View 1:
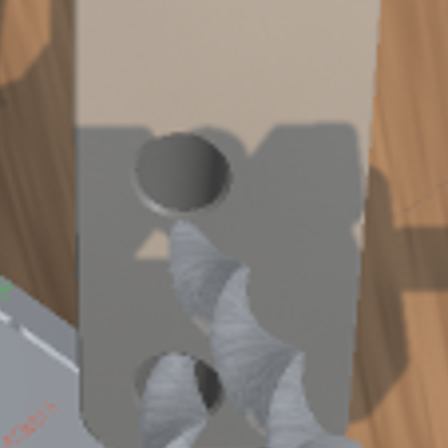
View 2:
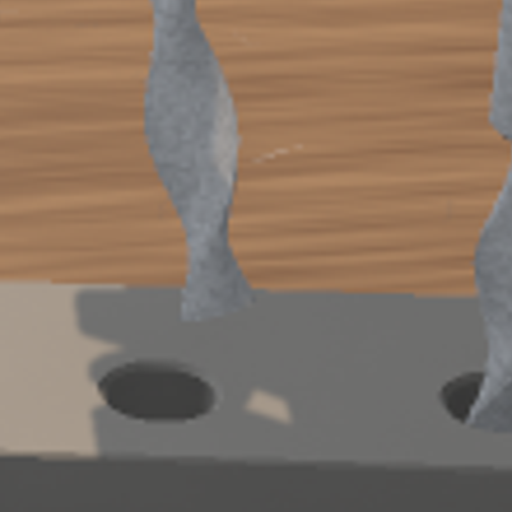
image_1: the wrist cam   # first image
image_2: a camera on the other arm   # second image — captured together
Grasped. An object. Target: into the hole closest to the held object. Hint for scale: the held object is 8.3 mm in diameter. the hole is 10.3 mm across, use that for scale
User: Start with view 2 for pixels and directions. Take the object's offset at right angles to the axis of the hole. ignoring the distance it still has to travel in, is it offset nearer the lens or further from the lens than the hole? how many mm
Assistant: further from the lens, 2.4 mm

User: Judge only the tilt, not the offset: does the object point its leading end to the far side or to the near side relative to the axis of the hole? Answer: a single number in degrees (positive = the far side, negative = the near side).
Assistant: -16

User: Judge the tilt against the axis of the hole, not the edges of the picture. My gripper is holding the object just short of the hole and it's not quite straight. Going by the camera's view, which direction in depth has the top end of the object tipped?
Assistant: Away from the camera

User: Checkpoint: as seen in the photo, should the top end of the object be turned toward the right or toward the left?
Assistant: right

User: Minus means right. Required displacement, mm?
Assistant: 4.8 mm

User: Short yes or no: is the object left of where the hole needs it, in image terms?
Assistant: No
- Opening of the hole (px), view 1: (180, 176)
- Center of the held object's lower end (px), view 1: (194, 248)
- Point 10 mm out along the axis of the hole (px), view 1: (173, 225)
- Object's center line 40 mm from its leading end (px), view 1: (292, 421)
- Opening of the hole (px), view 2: (160, 390)
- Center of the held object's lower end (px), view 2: (218, 311)
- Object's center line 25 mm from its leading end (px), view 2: (178, 37)
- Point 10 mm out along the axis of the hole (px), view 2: (165, 293)
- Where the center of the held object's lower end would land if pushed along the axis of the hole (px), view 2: (213, 380)
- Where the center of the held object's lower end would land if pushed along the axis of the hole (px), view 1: (199, 213)

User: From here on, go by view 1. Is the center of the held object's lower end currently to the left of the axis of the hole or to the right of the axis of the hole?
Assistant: Right

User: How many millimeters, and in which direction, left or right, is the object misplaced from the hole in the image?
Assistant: 2.7 mm, right
